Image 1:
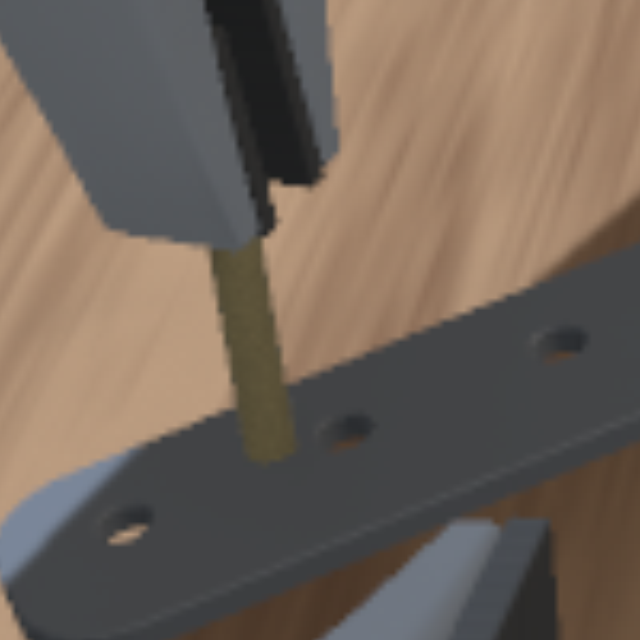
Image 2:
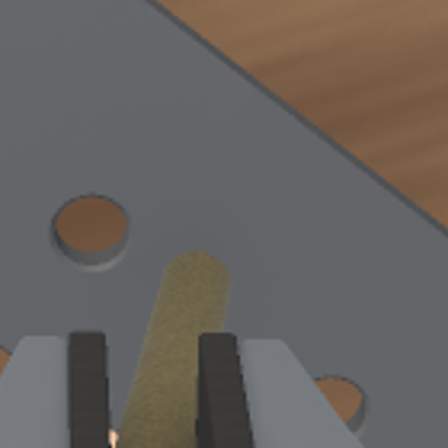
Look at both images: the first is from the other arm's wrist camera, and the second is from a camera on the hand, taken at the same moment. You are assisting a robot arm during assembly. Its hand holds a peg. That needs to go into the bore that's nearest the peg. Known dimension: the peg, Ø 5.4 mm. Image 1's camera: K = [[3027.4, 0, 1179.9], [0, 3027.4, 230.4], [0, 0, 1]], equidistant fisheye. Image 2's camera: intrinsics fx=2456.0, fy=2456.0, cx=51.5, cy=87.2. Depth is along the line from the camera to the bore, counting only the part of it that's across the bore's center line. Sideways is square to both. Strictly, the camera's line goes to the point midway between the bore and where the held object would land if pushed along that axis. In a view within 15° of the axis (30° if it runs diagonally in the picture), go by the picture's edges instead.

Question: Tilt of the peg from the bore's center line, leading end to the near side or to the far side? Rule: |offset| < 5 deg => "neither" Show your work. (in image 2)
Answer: If it were straight, the peg would be seen about 24° from end-on
It's seen about 23° from end-on
Its back end leans 24 - 23 = 1° to the near side, so its leading end points to the far side
=> neither
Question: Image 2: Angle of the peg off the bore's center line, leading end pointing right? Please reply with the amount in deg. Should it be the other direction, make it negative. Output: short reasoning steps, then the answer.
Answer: Leading end at (196, 284)
20 mm back along its center line: (169, 395)
If it were straight, that would be at (212, 399)
The difference has a component of 43.0 px left
At about 14.6 px/mm, that's 43.0 / 14.6 = 2.9 mm
Its back end leans asin(2.9 / 20) = 8° that way, so its leading end points right
=> 8
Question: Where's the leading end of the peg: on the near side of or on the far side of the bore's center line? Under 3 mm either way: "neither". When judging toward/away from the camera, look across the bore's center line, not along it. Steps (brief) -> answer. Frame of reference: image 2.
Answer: Image 2: leading end at (196, 284), bore at (91, 233)
Image 1: leading end at (271, 449), bore at (342, 431)
Let g be the gap along the axis, d the offset away from image 2's camera, and s the offset to the right in image 2
s ≈ 7.7 mm
In image 2 it looks 4.2 mm out along the axis: 0.38 g + 0.92 d - 0.05 s = 4.2
In image 1 it looks 0.3 mm out along the axis: 0.83 g + 0.33 d - 0.46 s = 0.3
Solving: g = 3.2 mm, d = 3.7 mm
=> far side
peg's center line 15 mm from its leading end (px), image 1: (246, 314)
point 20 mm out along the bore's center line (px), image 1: (294, 268)
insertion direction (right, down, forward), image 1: [0.08, 0.83, 0.55]
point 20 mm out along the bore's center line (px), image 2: (95, 342)
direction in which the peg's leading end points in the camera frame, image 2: [0.15, -0.31, 0.94]
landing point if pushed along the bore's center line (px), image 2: (194, 267)
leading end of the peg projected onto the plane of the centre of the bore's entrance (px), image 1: (279, 474)
